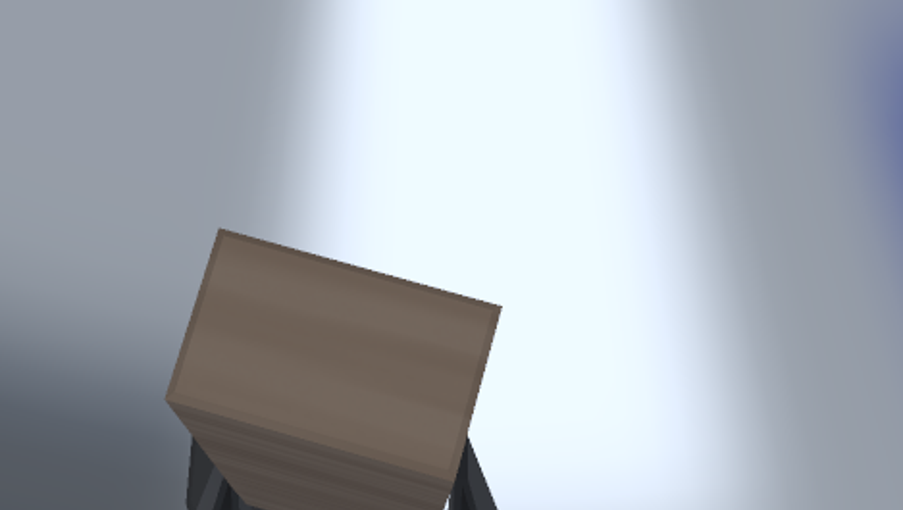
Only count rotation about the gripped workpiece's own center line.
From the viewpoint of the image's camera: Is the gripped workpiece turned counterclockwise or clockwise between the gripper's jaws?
Clockwise
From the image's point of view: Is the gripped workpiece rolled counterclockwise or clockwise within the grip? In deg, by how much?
Clockwise, 14°
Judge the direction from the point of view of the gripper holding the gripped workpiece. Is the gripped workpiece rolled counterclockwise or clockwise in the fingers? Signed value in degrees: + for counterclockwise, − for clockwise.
+14
